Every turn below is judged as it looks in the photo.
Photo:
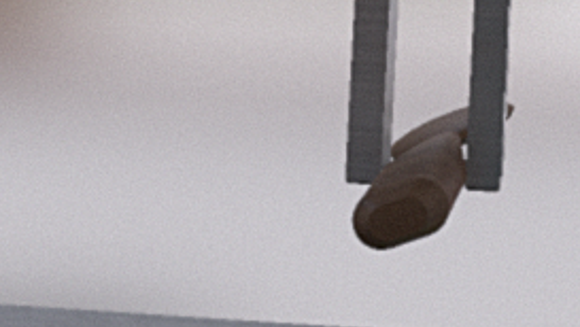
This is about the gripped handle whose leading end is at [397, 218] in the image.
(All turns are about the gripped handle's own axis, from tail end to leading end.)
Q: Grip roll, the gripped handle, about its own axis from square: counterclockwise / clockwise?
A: counterclockwise
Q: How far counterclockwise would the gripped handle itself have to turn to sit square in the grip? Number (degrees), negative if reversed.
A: -23
